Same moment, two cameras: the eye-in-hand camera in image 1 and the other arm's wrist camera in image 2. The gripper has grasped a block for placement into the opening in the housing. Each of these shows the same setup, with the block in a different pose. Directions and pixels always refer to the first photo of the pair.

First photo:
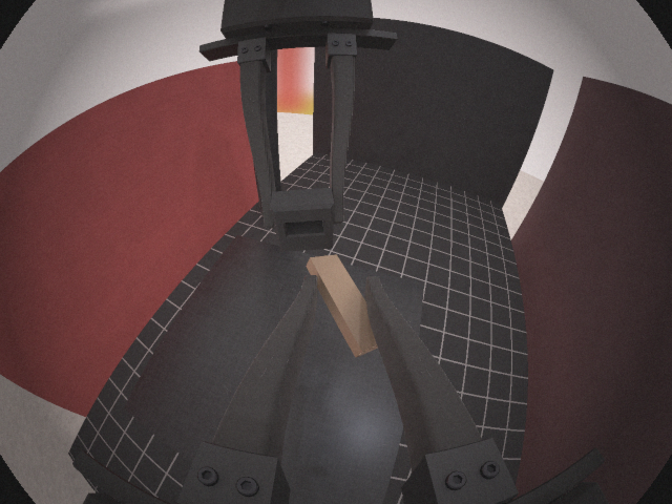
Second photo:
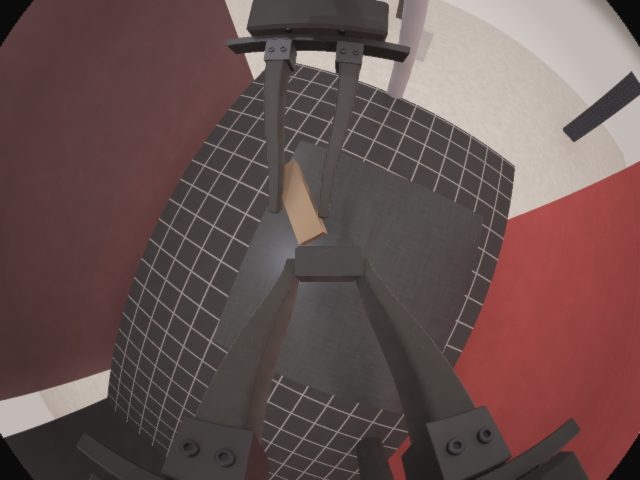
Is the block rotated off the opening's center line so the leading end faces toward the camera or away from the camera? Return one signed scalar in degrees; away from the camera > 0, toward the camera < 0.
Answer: -1
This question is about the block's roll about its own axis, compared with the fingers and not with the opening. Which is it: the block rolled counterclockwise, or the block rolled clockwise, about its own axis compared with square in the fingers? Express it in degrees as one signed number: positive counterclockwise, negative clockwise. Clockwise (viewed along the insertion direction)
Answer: -24
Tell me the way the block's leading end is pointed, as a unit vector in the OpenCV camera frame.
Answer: [-0.45, -0.72, 0.52]
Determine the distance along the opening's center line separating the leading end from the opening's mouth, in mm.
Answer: 12.1 mm

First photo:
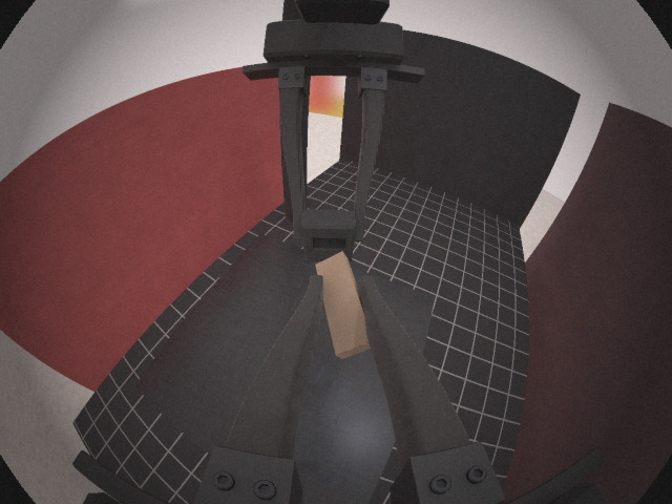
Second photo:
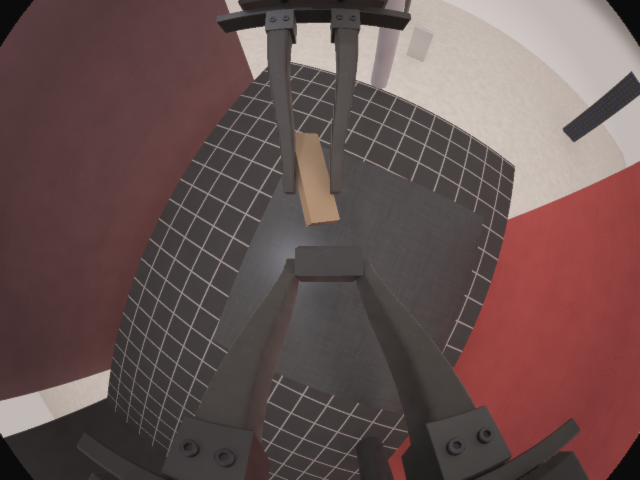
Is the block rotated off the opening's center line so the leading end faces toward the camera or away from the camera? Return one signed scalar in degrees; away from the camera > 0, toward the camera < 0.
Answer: 9
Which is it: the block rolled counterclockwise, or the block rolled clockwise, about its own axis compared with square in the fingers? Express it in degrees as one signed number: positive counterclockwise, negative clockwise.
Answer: 27
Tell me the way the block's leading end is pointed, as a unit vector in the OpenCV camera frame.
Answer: [-0.21, -0.67, 0.71]
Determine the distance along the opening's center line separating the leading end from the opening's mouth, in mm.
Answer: 16.6 mm

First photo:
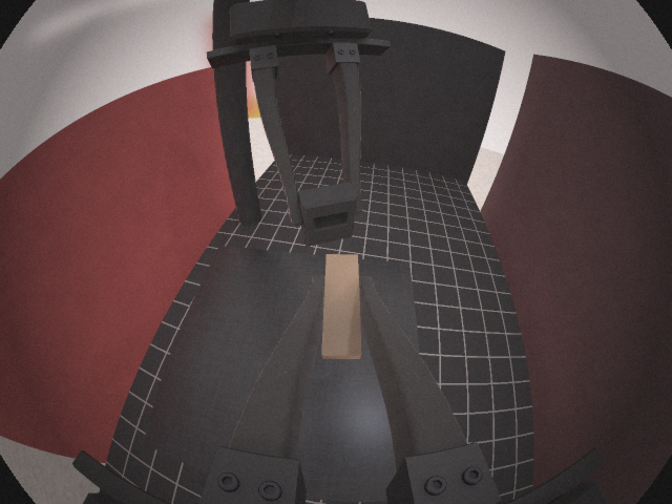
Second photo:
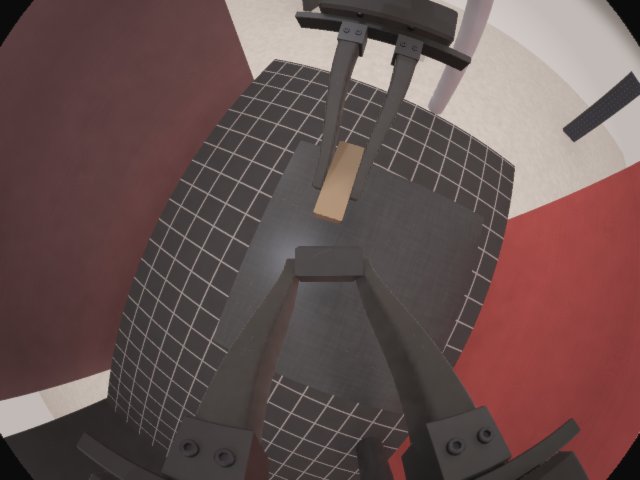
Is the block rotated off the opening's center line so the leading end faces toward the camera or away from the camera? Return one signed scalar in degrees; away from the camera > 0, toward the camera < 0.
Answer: 6
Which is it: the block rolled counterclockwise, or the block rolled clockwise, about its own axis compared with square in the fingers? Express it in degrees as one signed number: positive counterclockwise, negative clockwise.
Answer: 0
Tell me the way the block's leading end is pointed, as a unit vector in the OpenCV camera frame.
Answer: [0.02, -0.78, 0.62]
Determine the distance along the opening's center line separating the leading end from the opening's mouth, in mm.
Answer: 23.9 mm

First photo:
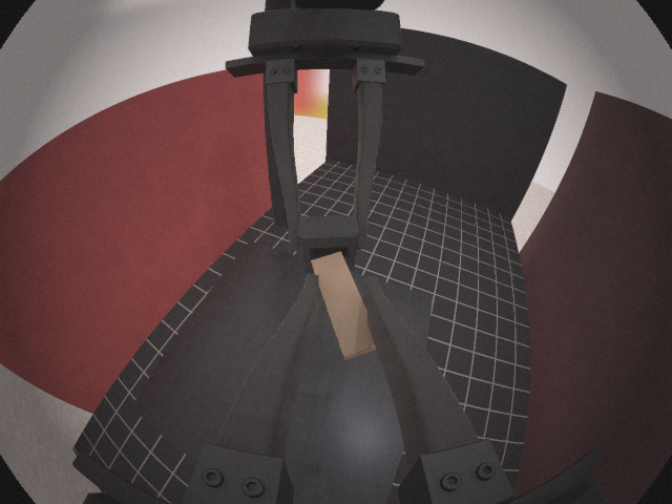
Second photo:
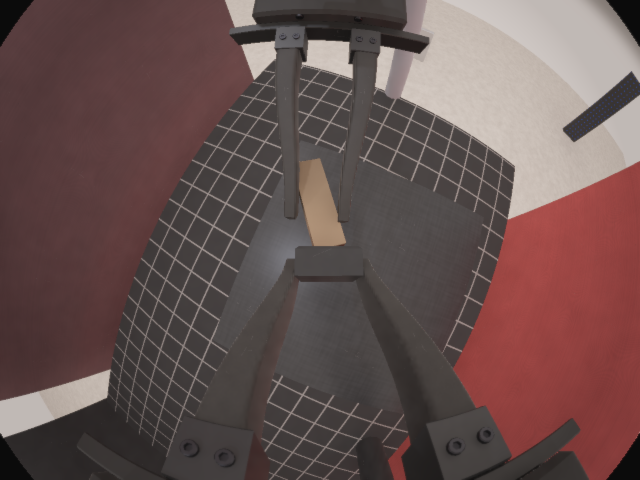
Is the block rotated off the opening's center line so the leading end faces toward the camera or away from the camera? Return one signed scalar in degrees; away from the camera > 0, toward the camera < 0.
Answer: 1
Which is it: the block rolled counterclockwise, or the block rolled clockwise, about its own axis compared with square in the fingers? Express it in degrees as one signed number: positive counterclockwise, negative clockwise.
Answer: 7
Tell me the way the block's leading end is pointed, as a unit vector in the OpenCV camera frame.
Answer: [-0.31, -0.73, 0.61]
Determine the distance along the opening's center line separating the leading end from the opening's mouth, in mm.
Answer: 2.6 mm

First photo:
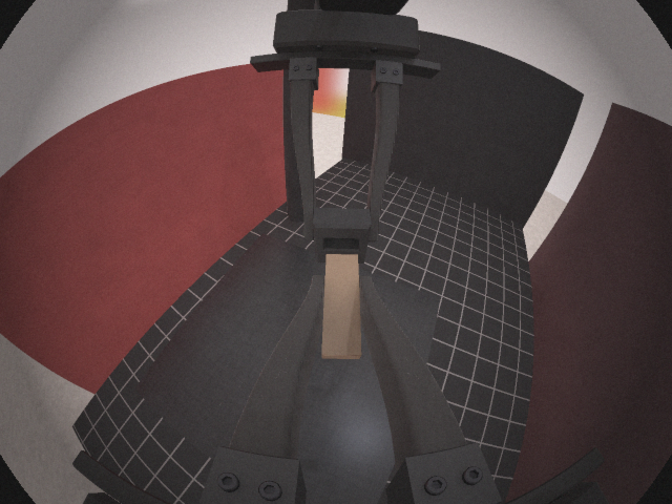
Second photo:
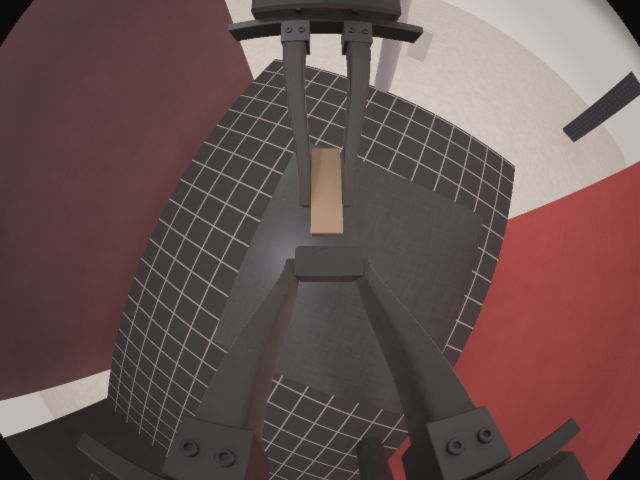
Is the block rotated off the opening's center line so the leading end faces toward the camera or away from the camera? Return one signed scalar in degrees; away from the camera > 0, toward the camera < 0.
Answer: 0
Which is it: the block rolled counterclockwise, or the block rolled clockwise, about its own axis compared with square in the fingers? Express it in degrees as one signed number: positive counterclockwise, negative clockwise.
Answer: 0
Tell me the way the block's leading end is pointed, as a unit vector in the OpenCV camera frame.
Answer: [0.02, -0.78, 0.62]
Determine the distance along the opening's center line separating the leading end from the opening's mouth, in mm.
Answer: 10.5 mm
